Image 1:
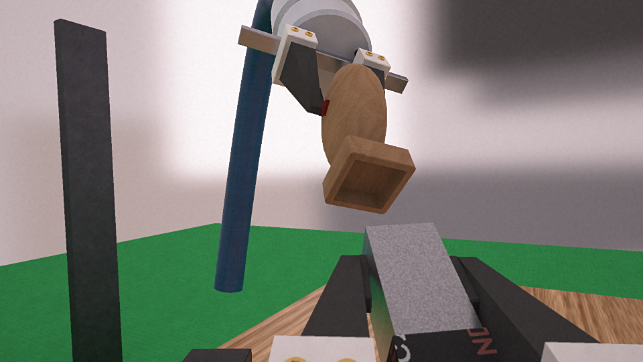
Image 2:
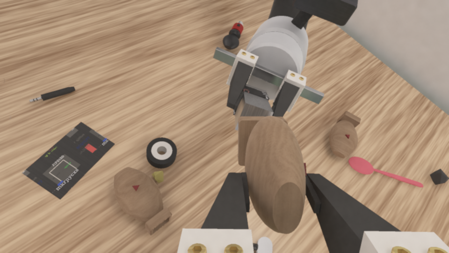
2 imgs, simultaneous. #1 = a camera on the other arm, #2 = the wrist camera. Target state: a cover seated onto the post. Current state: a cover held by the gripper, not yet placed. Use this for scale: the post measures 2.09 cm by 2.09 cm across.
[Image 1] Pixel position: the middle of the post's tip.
(394, 248)
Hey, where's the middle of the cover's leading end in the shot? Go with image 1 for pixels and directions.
(369, 186)
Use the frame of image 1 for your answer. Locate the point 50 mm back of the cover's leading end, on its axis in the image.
(349, 111)
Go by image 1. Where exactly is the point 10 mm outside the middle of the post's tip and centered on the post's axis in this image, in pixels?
(387, 225)
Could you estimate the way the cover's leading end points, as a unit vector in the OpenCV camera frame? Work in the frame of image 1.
[0.10, 0.69, -0.72]
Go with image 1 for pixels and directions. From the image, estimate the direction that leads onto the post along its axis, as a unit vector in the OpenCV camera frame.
[0.11, 0.62, -0.78]
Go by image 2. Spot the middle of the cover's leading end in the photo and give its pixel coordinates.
(260, 138)
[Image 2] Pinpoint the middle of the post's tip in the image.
(254, 121)
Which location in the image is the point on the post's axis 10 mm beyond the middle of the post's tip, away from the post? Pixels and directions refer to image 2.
(255, 126)
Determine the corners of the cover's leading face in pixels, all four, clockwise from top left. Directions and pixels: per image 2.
(238, 116), (284, 116), (281, 159), (237, 159)
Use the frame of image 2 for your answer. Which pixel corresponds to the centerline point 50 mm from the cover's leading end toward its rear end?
(274, 173)
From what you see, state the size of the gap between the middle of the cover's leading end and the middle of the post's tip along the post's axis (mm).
31 mm
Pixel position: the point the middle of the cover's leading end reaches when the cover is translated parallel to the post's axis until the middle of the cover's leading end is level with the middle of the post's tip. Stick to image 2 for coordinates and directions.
(256, 121)
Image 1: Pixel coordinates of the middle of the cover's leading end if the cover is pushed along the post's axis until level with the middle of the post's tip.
(389, 247)
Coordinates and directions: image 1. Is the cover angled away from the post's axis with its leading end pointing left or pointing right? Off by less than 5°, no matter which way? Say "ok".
ok
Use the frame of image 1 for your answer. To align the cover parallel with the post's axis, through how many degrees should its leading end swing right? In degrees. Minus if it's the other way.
2
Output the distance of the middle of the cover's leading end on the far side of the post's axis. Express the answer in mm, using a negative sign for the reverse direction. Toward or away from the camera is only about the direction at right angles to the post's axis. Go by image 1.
-1
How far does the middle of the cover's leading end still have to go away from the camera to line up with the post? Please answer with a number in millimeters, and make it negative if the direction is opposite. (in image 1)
1
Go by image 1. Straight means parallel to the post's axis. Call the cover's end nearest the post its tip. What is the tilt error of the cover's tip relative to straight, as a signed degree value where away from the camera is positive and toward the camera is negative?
+5°
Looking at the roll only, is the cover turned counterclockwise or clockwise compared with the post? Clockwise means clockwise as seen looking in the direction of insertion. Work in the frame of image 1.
Counterclockwise
